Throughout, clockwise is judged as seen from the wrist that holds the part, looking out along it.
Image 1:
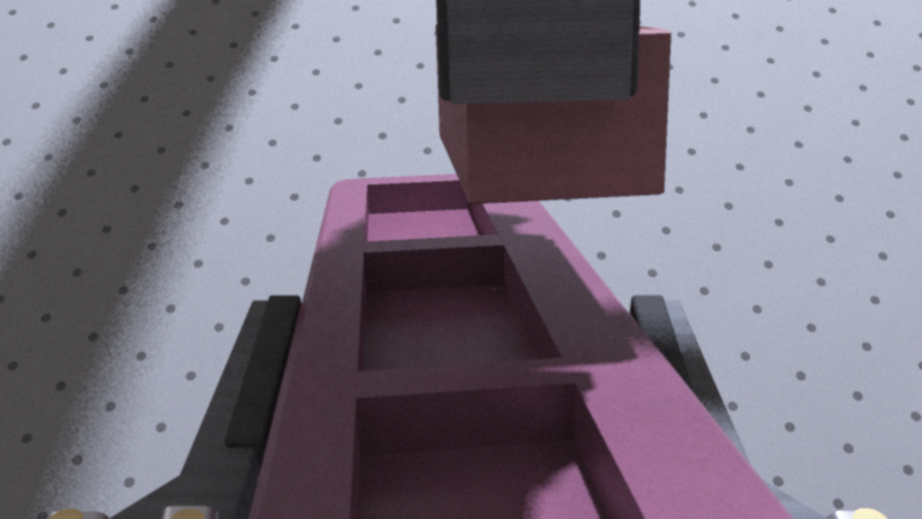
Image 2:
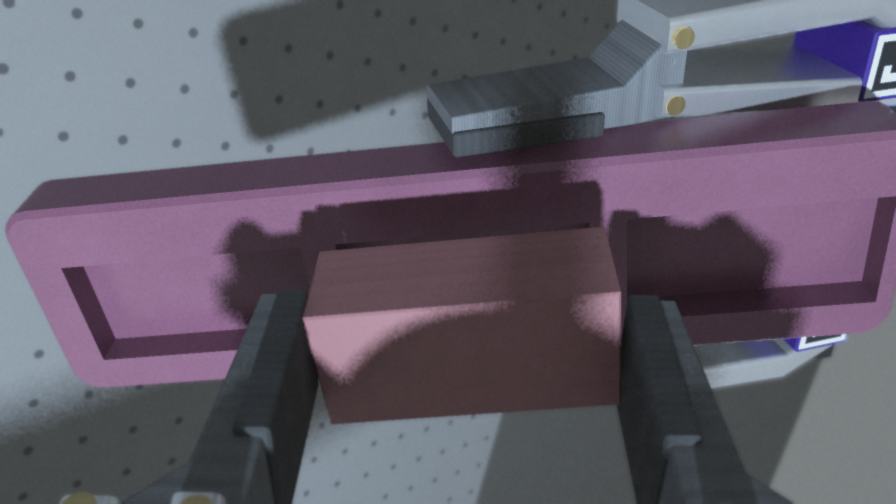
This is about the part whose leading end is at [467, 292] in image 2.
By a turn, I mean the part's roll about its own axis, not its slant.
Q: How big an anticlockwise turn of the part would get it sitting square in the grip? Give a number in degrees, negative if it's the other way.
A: -7
